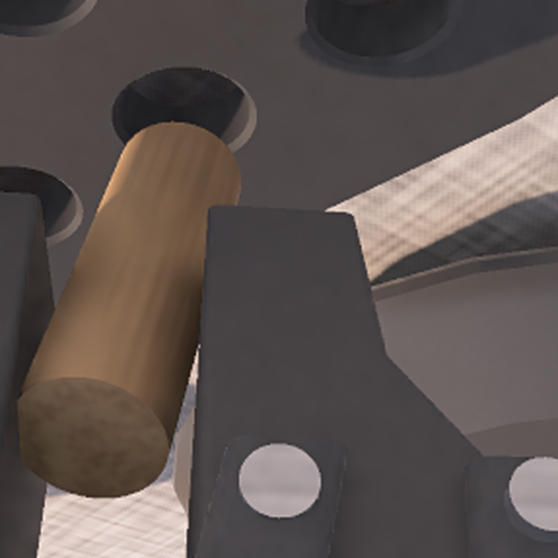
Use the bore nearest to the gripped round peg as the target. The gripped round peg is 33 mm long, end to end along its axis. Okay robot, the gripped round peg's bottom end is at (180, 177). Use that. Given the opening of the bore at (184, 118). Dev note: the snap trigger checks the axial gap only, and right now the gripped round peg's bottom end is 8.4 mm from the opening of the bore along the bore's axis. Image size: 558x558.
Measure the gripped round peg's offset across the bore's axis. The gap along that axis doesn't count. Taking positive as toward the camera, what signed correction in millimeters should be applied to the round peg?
-2.0 mm
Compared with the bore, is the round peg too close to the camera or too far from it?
Too close
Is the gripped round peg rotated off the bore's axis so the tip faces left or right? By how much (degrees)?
right, 10 degrees
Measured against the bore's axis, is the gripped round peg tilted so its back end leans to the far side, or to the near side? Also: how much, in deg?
near side, 19 degrees
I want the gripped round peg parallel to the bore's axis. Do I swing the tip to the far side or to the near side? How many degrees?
near side, 19 degrees
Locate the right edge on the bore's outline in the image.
(250, 118)
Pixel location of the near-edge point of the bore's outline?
(183, 71)
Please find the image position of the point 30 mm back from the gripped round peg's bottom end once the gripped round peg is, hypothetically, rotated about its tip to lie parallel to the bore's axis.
(184, 507)
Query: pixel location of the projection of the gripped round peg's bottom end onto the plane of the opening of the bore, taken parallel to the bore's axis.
(179, 102)
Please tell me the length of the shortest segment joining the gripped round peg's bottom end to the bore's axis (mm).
2.1 mm
